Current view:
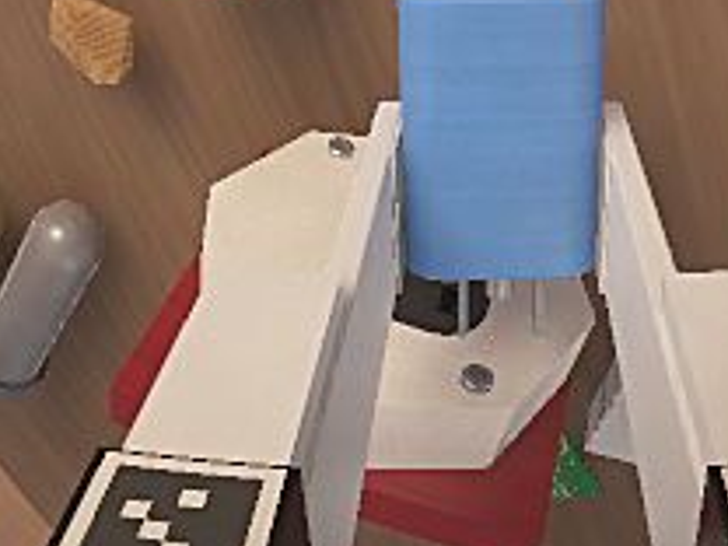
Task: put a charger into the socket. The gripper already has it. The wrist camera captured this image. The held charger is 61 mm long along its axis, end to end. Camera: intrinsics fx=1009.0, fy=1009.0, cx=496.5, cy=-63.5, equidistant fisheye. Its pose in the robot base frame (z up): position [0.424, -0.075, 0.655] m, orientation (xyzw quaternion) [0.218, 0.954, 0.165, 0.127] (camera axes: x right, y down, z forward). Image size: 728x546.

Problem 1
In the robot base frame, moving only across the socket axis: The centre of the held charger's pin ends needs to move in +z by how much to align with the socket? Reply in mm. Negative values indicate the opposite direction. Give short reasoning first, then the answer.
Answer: Move right ≈ -15.8 mm, along [-0.73, 0.68, 0.03]
Move away from the camera ≈ 16.5 mm, along [-0.02, 0.02, -1.00]
z: -15.8 × 0.03 + 16.5 × -1.0 = -17.0 mm
Answer: -17.0

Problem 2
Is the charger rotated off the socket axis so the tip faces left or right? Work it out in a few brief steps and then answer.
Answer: Tip at [499, 312]
50 mm back along its center line: [500, 40]
If it were straight, that would be at [589, 83]
The difference has a component of 98.7 px left
At about 6.56 px/mm, that's 98.7 / 6.56 = 15.0 mm
Its rear end leans asin(15.0 / 50) = 17° that way, so its tip points right
Answer: Right

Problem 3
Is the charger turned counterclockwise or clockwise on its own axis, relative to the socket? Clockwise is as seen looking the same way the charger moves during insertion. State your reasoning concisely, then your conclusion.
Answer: Across its tip, its midline runs from [459, 312] to [540, 311]
Matched to the socket, that would run from [459, 308] to [540, 314]
So it's rolled about 10° counterclockwise
Answer: Counterclockwise

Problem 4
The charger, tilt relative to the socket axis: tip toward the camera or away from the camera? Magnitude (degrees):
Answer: 11° toward

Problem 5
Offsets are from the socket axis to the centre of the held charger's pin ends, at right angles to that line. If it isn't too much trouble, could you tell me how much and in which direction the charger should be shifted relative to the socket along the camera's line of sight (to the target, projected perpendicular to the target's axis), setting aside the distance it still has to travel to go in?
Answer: 16.5 mm away from the camera

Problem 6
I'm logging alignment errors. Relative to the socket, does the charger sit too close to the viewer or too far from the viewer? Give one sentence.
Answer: It sits too close to the viewer.

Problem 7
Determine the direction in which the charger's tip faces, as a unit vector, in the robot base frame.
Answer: [0.43, 0.88, 0.19]

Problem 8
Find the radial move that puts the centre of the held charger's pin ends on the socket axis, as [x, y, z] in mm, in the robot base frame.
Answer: [11.1, -10.5, -17.0]

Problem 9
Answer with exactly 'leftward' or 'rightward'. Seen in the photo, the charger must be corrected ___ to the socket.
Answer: leftward

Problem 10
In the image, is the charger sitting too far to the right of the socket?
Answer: Yes

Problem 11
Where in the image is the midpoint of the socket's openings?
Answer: [423, 271]

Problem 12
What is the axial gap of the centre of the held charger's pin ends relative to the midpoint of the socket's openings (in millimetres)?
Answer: 12.4

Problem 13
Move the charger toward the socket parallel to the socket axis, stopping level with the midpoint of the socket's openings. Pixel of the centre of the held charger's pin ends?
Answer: [481, 356]
